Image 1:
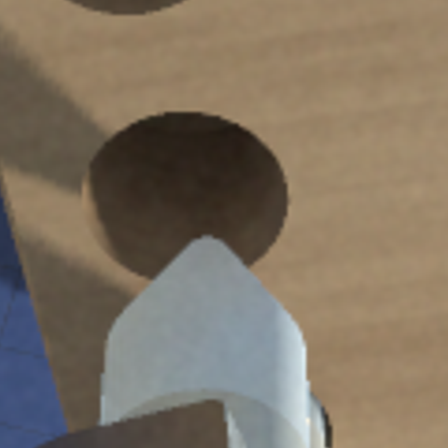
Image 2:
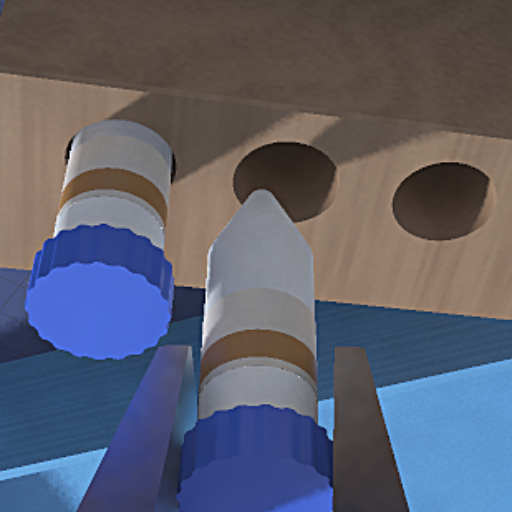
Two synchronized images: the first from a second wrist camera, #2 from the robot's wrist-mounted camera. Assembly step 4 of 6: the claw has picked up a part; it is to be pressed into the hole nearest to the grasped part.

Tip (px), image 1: (207, 257)
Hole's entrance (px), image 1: (185, 200)
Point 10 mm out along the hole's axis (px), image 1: (184, 287)
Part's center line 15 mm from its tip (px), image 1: (205, 397)
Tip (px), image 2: (261, 199)
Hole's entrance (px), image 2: (286, 183)
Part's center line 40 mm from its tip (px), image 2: (257, 456)
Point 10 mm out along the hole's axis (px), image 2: (287, 237)
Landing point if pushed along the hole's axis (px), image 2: (261, 186)
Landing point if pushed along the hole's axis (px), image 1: (207, 236)

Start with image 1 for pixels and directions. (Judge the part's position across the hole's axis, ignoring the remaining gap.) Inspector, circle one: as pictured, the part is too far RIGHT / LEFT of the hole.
Right

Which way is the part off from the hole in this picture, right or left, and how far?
Right, 1 mm

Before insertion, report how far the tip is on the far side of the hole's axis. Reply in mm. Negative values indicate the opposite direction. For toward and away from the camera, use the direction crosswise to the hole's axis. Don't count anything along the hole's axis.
3

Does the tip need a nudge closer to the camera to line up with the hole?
Yes

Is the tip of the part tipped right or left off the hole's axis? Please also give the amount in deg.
Right, 1 degree
